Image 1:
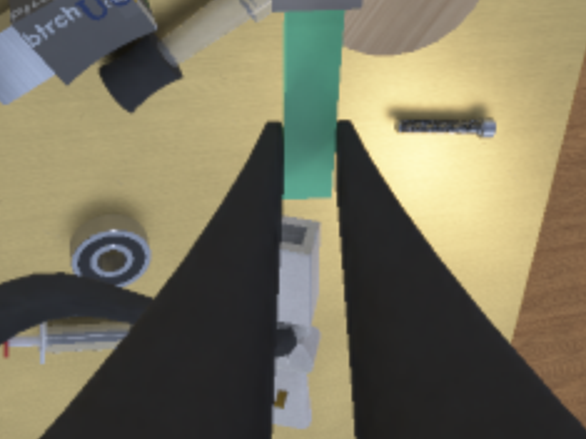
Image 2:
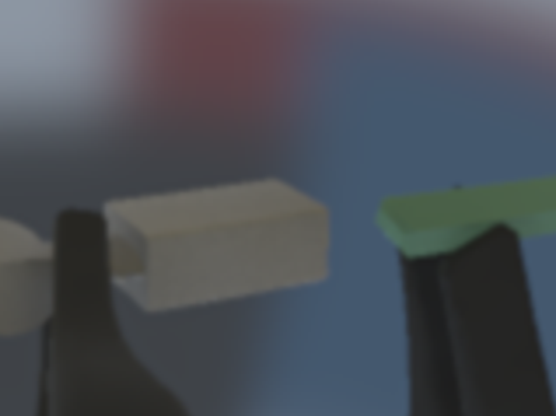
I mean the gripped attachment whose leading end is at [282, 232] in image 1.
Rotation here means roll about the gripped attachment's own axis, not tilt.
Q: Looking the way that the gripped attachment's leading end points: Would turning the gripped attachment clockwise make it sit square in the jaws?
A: Yes
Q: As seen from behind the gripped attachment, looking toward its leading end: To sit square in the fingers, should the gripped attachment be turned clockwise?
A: Yes
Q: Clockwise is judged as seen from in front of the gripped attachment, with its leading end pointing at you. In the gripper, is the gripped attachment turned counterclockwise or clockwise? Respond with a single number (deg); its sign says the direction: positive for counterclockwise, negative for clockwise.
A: -16.9
